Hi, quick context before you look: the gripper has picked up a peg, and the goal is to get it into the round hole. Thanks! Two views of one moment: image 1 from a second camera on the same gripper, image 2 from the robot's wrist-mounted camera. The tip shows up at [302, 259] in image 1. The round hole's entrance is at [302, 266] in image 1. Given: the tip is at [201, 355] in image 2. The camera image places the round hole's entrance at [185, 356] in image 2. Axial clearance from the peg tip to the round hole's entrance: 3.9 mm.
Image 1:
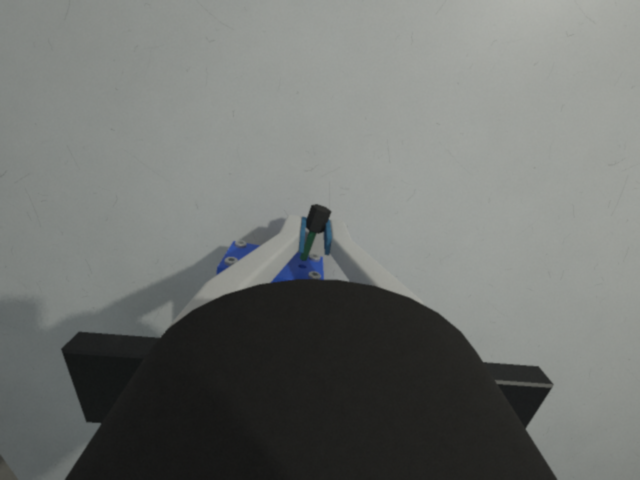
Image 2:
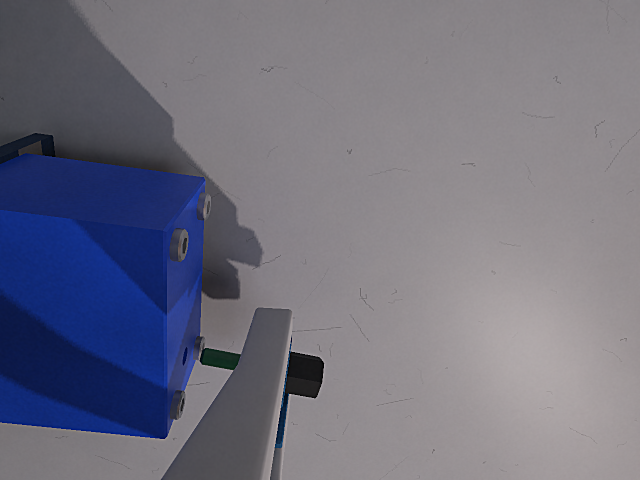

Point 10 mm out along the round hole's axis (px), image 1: [305, 250]
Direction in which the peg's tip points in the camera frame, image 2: [-0.96, -0.22, -0.15]
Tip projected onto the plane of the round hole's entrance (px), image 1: [301, 266]
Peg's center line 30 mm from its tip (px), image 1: [321, 209]
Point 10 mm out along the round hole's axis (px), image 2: [224, 360]
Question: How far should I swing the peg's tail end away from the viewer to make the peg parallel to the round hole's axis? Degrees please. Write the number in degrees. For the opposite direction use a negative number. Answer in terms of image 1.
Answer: -3
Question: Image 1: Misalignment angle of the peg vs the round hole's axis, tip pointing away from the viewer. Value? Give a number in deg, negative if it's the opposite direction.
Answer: -3
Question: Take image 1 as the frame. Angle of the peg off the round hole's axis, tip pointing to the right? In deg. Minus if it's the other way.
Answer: -7
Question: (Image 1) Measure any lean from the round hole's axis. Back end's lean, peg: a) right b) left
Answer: a
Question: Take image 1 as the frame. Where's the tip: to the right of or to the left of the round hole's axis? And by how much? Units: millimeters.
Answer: 0 mm
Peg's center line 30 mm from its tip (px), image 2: [314, 376]
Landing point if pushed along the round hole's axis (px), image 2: [185, 353]
